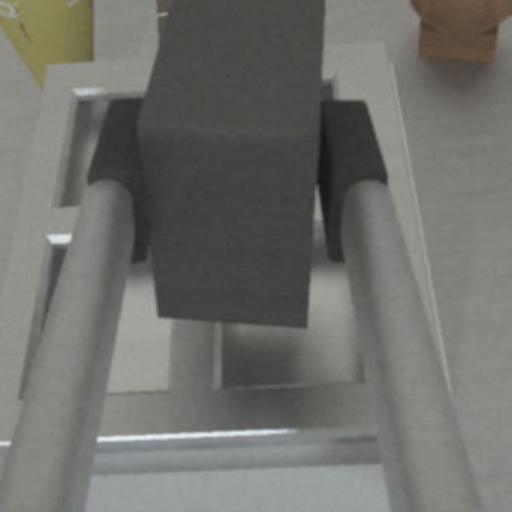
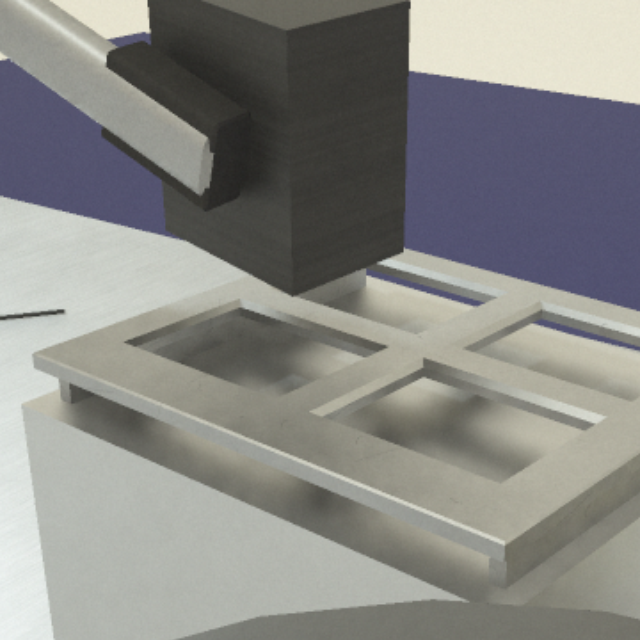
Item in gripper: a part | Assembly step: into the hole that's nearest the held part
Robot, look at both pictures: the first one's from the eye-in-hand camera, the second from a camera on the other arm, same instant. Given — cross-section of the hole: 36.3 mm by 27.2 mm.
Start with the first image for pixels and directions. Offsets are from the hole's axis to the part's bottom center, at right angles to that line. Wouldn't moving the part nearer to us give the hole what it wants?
Yes

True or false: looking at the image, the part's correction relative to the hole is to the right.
True

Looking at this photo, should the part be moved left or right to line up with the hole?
It should be moved right.

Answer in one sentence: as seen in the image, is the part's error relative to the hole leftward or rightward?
Its error is leftward.

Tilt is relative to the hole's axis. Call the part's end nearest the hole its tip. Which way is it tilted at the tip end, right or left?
left

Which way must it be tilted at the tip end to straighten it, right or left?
right

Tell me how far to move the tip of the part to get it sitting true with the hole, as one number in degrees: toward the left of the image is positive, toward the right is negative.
-4.8°

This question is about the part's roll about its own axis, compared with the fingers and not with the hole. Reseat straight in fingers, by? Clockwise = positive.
-5.6°

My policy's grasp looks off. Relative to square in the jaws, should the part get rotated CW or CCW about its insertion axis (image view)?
CCW

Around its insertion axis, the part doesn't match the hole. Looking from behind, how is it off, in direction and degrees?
Clockwise by 5.6°

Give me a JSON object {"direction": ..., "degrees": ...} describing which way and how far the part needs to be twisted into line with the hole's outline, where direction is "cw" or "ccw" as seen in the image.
{"direction": "ccw", "degrees": 5.6}

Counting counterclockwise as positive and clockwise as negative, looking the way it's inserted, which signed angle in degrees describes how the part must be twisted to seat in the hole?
5.6°

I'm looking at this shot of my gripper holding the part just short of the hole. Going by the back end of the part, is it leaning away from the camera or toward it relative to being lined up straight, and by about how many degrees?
Away from the camera, 5.0°

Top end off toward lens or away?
away

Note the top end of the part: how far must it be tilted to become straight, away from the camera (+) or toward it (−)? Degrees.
-5.0°
